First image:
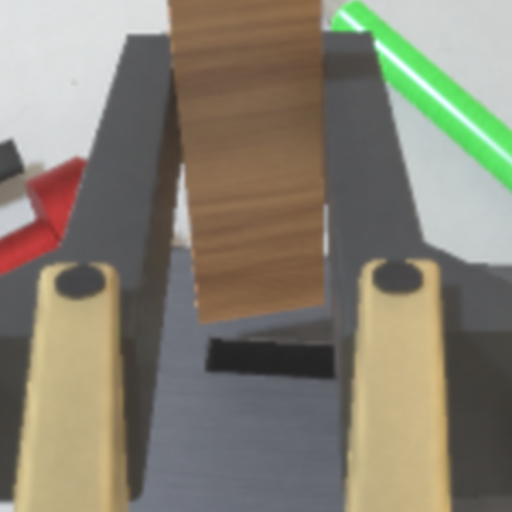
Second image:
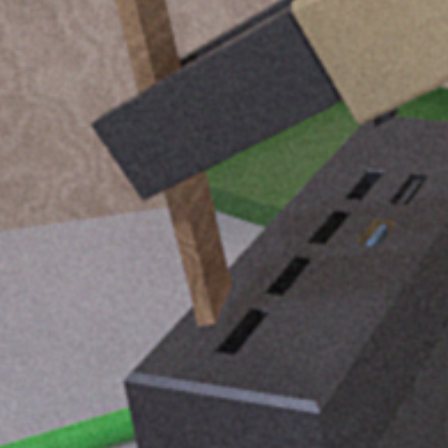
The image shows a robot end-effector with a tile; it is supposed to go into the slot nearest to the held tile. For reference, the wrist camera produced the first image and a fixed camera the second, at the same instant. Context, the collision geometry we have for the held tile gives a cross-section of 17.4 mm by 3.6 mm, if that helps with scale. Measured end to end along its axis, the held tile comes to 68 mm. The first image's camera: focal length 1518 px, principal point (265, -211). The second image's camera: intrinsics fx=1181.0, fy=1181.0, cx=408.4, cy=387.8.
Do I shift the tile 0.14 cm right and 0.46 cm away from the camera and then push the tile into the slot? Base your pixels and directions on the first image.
No. That move goes the wrong way. Swing the tile's back end 5° toward the camera, pivoting on its tip. Twist it 14° clockwise, as seen from its back end. Move the tile 0.14 cm right and 0.46 cm toward the camera. Then push it straight in.

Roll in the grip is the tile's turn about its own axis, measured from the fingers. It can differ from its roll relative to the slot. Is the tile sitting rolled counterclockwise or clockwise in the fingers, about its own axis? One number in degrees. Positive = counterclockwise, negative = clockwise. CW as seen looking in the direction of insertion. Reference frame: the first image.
9
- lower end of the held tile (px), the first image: (260, 303)
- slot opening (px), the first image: (274, 357)
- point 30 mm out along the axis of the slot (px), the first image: (266, 249)
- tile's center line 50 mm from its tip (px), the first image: (247, 64)
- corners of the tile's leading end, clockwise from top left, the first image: (196, 302), (319, 282), (324, 305), (199, 325)
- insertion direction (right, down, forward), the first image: [0.04, 0.72, 0.70]
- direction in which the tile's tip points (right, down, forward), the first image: [0.03, 0.78, 0.63]
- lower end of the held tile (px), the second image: (215, 305)
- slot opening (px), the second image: (242, 330)
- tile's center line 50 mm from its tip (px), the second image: (159, 75)
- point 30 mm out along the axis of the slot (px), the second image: (224, 204)
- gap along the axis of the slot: 0.69 cm
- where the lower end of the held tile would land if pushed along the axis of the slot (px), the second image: (219, 332)
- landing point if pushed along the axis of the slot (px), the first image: (262, 327)
